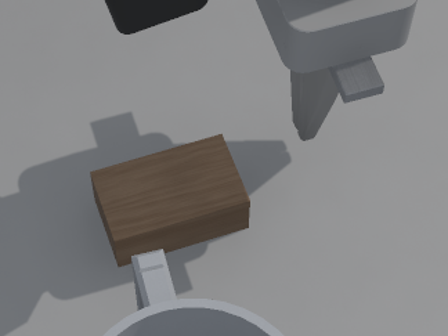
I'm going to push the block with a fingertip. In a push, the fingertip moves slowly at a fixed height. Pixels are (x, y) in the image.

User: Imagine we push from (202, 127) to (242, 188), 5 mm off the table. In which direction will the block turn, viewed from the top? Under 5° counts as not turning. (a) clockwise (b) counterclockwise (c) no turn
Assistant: a
